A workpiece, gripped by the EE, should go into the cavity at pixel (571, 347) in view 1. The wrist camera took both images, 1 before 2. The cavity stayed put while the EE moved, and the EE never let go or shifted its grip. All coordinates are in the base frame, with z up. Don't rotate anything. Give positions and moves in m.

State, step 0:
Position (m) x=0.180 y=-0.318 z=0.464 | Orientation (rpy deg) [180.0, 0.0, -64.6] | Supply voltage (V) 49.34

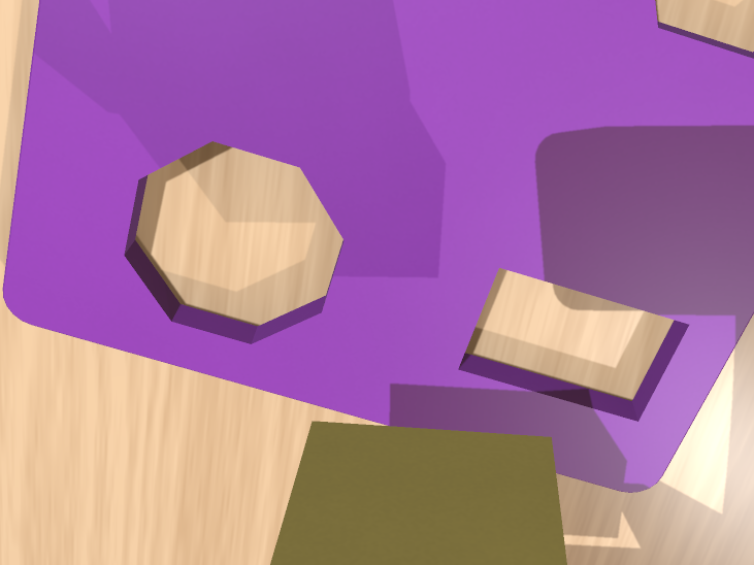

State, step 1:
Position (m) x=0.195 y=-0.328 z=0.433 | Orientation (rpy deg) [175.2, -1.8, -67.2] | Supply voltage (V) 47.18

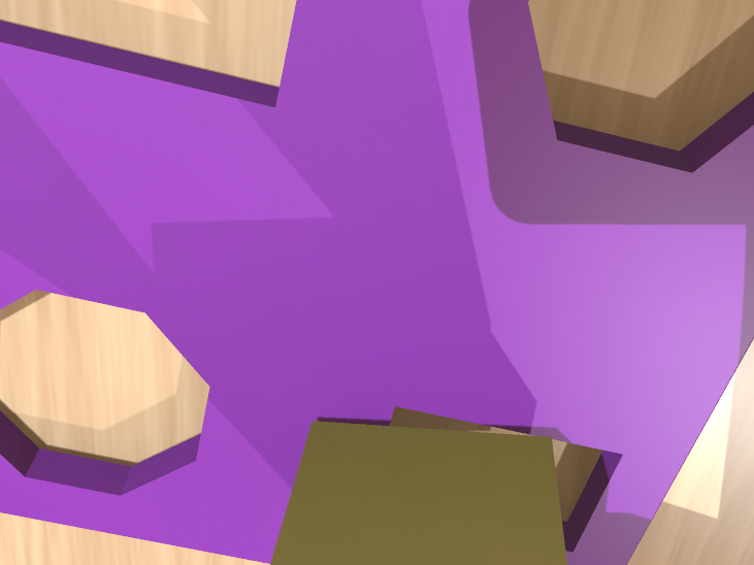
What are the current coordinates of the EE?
x=0.195 y=-0.328 z=0.433

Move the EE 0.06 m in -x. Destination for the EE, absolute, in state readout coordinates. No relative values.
x=0.135 y=-0.328 z=0.433

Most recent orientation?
[175.2, -1.8, -67.2]

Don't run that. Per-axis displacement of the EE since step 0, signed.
x=0.015 y=-0.010 z=-0.031
